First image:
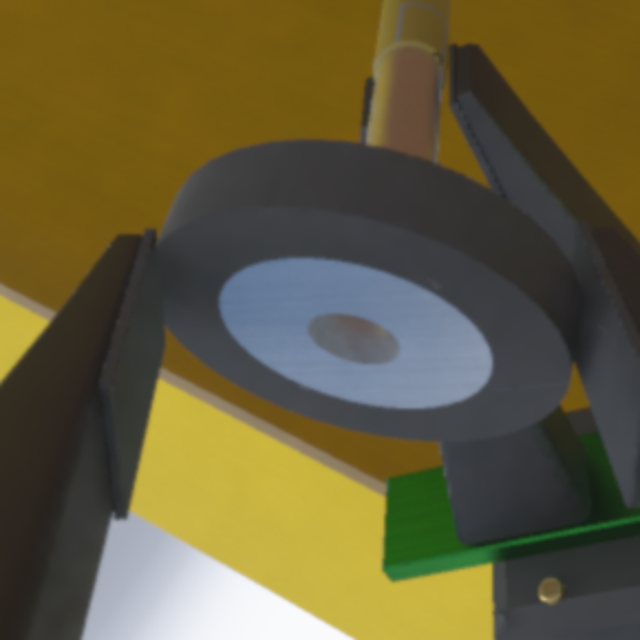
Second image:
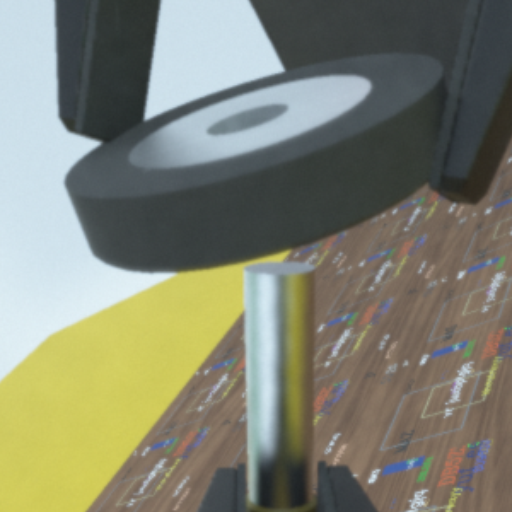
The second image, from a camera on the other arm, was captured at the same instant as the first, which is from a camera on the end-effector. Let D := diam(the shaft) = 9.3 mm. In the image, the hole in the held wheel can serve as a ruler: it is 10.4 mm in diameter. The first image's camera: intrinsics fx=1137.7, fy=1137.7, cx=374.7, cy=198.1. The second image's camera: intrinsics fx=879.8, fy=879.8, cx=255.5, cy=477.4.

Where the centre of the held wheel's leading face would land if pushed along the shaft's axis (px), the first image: (380, 218)
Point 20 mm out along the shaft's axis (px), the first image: (380, 338)
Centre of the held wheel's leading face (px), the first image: (373, 270)
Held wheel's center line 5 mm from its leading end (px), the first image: (362, 308)

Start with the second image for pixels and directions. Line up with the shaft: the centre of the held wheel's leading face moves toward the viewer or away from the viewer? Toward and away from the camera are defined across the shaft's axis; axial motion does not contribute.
Toward

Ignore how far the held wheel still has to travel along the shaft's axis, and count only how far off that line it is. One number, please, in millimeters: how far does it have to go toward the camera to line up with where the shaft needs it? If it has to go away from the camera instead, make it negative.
+1 mm

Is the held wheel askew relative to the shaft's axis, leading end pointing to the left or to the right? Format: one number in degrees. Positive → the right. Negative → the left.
14

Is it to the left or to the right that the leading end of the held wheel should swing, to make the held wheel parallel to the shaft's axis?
Left
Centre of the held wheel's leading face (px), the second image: (266, 192)
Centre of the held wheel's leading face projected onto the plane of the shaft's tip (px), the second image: (267, 267)

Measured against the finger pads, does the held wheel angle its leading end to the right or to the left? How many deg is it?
Right, 16 degrees
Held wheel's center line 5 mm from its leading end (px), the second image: (256, 152)
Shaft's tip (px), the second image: (279, 267)
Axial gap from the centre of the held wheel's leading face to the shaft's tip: 9 mm
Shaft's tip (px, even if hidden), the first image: (393, 219)
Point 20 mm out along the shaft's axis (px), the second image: (278, 100)
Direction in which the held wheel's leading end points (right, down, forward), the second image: [0.27, 0.79, 0.55]
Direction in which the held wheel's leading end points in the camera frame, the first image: [0.24, -0.79, 0.57]

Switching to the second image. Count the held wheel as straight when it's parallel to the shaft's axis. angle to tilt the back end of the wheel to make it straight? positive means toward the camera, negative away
-11°

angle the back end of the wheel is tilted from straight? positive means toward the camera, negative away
+11°
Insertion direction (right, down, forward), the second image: [0.02, 0.92, 0.40]

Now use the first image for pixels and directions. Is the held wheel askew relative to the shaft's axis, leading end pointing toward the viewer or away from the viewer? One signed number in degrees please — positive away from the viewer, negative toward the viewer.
-17

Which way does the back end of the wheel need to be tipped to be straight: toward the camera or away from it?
The back end needs to be tipped toward the camera.
